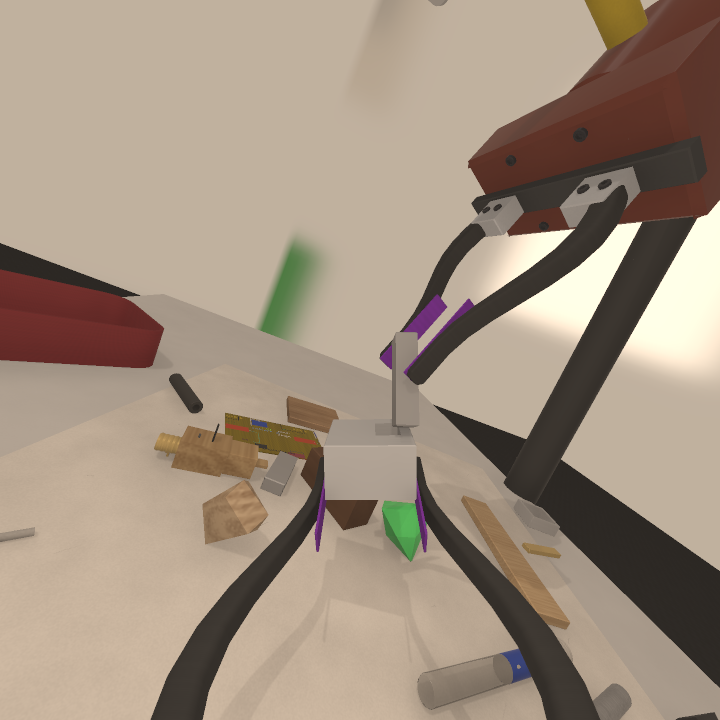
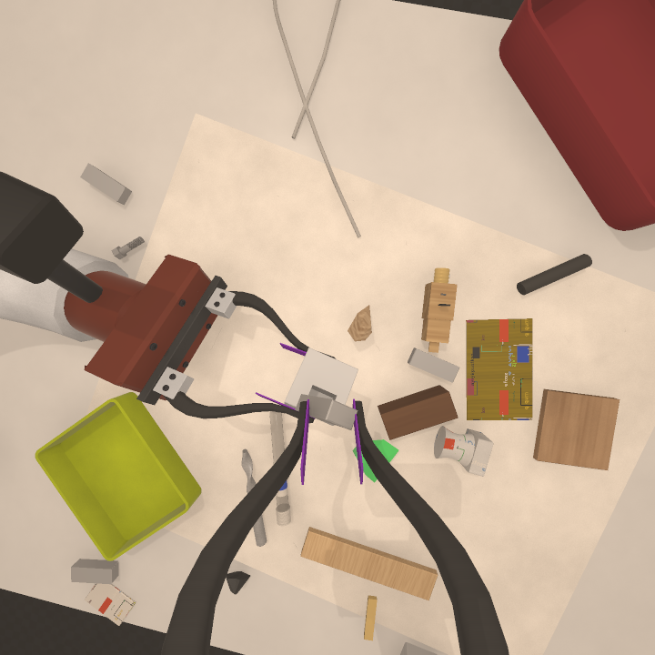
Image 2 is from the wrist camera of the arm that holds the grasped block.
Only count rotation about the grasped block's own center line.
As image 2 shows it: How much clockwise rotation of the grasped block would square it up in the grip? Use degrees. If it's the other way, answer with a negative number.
-23

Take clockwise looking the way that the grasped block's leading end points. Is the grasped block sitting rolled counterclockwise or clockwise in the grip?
clockwise
